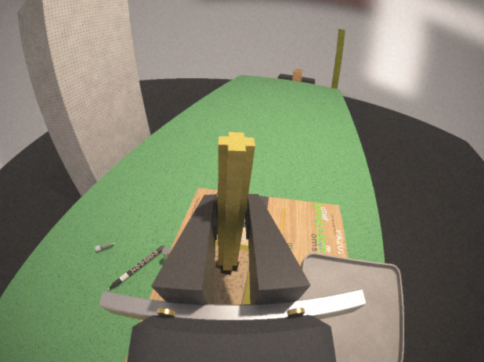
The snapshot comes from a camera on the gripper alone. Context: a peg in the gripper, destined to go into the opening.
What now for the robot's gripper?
Swing the peg's rear end 4 degrees to the left, pivoting on its tip. Twist it 12 degrees clockwise, as seen from its rear end. Shift the peg 0.001 m toward the viewer. Then guide it straight in.
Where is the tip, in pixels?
(227, 261)
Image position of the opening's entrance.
(227, 264)
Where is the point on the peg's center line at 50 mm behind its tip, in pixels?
(231, 207)
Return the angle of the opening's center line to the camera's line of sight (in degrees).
27 degrees
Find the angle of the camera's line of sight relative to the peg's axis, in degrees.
26 degrees
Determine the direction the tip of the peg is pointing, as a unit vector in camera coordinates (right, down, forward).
[-0.04, 0.73, 0.68]
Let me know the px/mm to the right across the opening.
1.7
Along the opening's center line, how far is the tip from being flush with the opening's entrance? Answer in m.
0.002 m
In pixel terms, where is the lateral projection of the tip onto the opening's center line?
(227, 263)
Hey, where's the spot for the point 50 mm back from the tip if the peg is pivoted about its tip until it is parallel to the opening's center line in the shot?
(223, 206)
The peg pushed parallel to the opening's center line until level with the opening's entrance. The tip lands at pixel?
(227, 263)
